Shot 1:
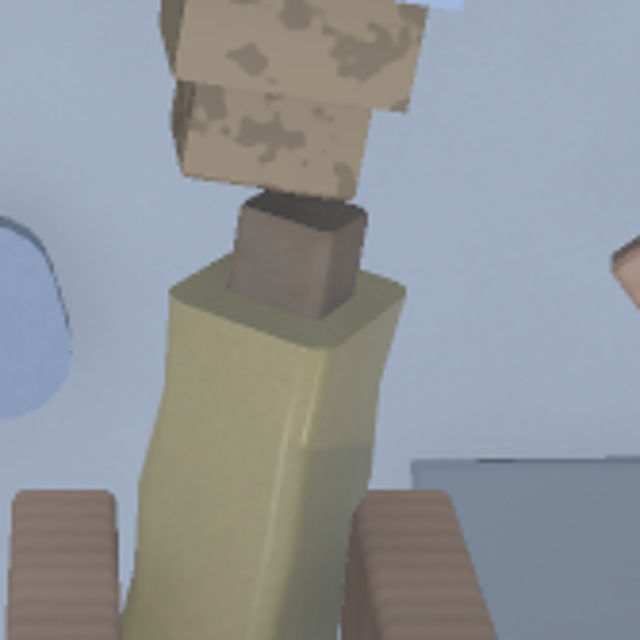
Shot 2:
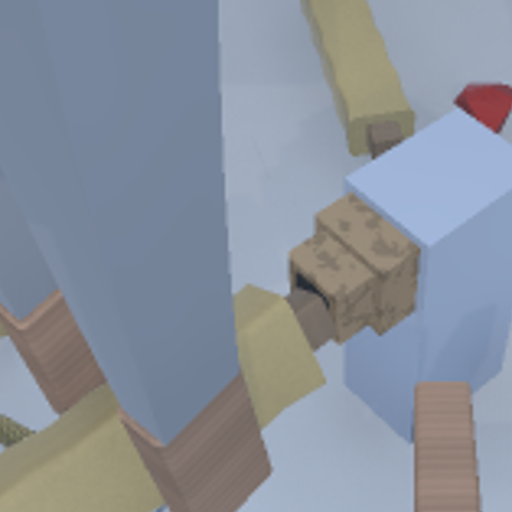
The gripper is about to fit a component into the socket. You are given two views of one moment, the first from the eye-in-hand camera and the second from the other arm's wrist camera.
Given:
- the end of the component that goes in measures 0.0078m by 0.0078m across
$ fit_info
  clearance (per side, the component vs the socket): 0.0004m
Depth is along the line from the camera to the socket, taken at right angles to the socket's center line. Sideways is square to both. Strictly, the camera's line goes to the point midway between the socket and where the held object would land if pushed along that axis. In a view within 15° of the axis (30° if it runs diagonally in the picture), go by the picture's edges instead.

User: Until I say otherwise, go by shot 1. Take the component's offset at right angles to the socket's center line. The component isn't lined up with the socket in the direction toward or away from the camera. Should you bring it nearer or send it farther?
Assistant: Farther
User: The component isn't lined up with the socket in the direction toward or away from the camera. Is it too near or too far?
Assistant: Too near
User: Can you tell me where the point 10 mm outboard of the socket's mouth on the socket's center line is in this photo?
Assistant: (234, 288)
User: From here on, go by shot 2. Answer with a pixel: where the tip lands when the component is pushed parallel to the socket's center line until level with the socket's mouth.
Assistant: (327, 304)
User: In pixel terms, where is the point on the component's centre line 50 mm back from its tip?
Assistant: (59, 495)
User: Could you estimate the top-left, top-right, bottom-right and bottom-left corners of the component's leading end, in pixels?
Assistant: (295, 286), (321, 295), (340, 335), (313, 325)
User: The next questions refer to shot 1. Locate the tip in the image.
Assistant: (305, 206)
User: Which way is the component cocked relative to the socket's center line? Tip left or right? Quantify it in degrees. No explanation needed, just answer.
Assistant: left, 1 degree
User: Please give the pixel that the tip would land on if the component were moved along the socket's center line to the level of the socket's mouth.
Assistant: (310, 181)
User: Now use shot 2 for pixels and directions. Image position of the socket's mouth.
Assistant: (312, 300)
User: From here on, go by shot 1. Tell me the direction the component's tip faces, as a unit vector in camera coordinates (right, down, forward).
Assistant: [0.14, -0.96, -0.25]
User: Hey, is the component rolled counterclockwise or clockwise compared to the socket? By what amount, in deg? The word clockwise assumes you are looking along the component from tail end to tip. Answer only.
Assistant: counterclockwise, 32 degrees
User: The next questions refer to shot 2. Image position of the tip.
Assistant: (317, 310)
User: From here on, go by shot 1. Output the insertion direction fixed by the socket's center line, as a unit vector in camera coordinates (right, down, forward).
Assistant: [0.16, -0.96, -0.22]
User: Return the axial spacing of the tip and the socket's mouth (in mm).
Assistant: 2.0 mm
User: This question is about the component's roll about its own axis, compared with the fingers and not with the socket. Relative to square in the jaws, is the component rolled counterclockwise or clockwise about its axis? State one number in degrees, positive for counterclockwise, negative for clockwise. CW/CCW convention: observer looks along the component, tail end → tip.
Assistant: 31
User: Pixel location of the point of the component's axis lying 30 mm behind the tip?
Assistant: (241, 567)
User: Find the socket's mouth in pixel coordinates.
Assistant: (257, 163)
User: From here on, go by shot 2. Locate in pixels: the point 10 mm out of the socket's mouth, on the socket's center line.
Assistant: (264, 332)
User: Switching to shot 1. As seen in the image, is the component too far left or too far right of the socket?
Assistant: Too far right
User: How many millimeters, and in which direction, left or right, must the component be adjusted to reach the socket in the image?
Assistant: 4.1 mm, left
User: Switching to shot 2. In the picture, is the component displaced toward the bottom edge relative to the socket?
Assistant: Yes
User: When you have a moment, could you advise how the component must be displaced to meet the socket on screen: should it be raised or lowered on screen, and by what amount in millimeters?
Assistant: Raised, 1.9 mm
